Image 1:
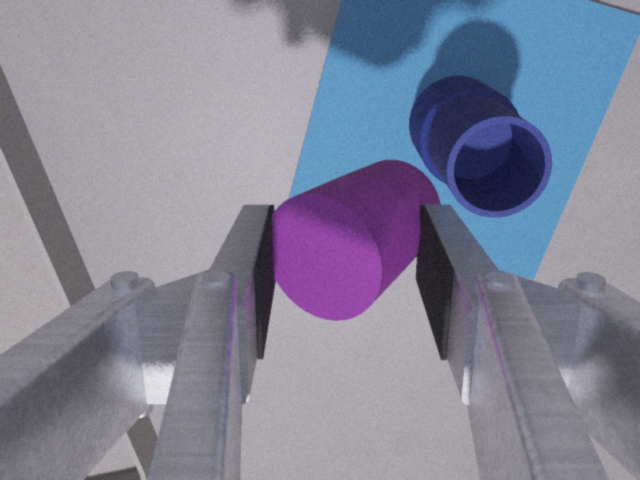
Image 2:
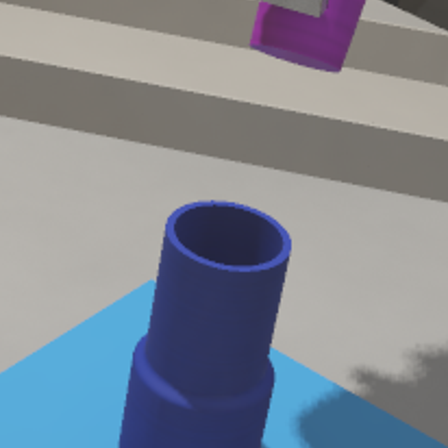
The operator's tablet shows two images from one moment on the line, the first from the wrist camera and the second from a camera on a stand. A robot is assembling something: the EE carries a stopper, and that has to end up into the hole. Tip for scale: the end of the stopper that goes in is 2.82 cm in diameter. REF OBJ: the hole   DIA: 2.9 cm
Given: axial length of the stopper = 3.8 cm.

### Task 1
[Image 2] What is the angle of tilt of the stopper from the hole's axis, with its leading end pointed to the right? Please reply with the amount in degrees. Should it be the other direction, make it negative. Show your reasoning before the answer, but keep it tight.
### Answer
Leading end at (294, 58)
10 mm back along its center line: (304, 23)
If it were straight, that would be at (301, 25)
The difference has a component of 3.6 px to the right
At about 3.7 px/mm, that's 3.6 / 3.7 = 1.0 mm
Its back end leans asin(1.0 / 10) = 6° that way, so its leading end points to the left
Answer: -6

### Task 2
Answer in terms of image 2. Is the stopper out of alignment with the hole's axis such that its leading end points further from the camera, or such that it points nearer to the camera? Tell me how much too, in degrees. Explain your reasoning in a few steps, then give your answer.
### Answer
If it were straight, the stopper would be seen about 66° from end-on
It's seen about 96° from end-on
Its back end leans 96 - 66 = 30° further from the camera, so its leading end points nearer to the camera
Answer: Nearer, 30 deg

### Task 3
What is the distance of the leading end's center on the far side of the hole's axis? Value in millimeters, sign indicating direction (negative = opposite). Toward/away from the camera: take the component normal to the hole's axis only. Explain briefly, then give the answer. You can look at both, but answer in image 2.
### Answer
Image 2: leading end at (294, 58), hole at (228, 234)
Image 1: leading end at (395, 206), hole at (499, 168)
Let g be the gap along the axis, d the offset away from image 2's camera, and s the offset to the right in image 2
s ≈ 8.3 mm
In image 2 it looks 50.4 mm out along the axis: 0.85 g + 0.53 d - 0.01 s = 50.4
In image 1 it looks -25.9 mm across the axis (right is positive): -0.84 d + 0.54 s = -25.9
Solving: g = 36.8 mm, d = 36.2 mm
Answer: 36.2

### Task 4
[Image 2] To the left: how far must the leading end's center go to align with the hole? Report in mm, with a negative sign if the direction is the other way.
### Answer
8.3
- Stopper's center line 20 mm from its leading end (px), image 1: (359, 231)
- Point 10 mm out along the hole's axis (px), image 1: (507, 177)
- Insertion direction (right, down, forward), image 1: [0.01, -0.36, 0.93]
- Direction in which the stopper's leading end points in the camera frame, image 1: [0.53, -0.33, 0.78]
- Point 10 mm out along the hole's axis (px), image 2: (234, 202)
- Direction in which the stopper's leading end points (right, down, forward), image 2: [-0.29, 0.95, -0.09]
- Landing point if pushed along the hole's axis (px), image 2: (271, 174)
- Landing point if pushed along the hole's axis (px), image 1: (383, 169)

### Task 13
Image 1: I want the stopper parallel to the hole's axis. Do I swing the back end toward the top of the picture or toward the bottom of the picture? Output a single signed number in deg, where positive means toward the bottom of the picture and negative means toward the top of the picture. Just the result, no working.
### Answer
-2

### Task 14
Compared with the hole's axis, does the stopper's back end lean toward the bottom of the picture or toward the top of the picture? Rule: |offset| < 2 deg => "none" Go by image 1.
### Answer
none
